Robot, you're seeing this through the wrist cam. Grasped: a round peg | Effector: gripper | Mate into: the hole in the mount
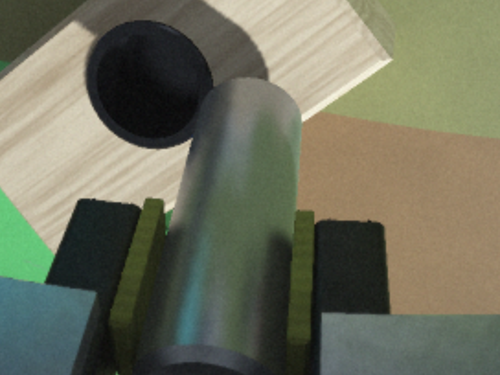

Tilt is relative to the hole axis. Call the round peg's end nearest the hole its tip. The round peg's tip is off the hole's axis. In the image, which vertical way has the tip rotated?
Up

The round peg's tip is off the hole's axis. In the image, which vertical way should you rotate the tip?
Down

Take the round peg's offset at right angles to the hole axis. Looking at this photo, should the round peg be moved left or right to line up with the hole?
It should be moved left.

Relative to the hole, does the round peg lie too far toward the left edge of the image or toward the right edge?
It lies too far toward the right edge.

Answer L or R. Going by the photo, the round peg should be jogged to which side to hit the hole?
L

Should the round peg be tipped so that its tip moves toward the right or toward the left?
Its tip should move toward the right.

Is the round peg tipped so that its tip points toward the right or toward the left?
Its tip points toward the left.

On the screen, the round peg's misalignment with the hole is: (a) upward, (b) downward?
(b) downward

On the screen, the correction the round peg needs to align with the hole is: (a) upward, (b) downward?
(a) upward
